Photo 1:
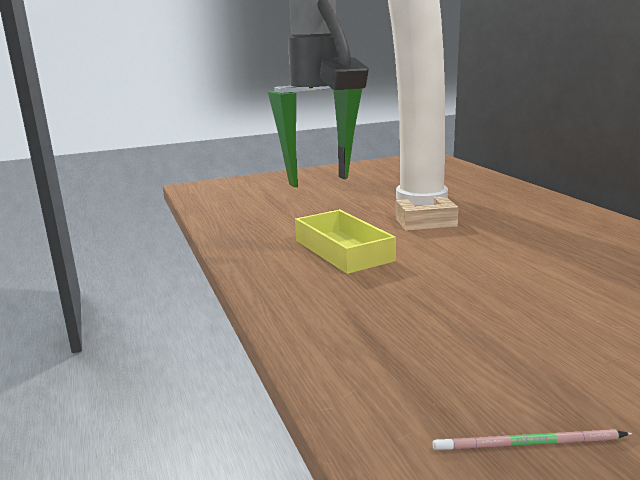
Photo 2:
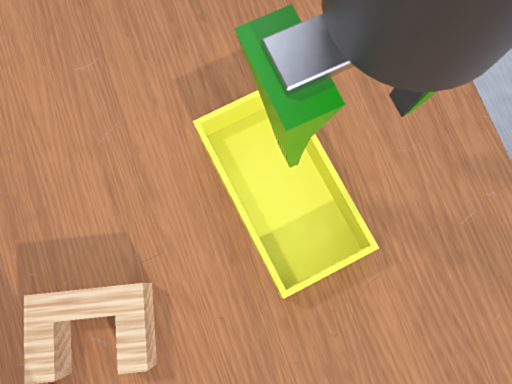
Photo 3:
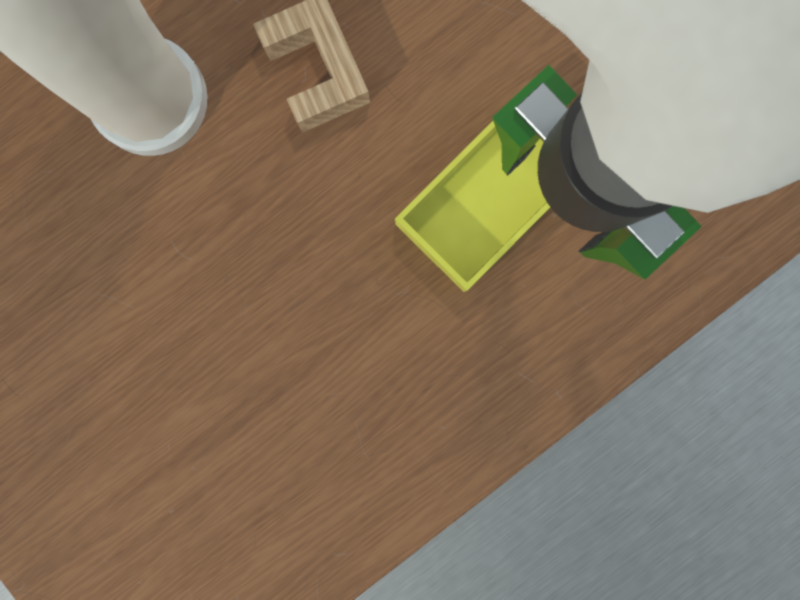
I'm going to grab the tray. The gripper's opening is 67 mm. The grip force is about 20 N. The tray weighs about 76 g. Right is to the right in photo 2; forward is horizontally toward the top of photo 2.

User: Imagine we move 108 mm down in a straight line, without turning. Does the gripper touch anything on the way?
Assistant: Yes.
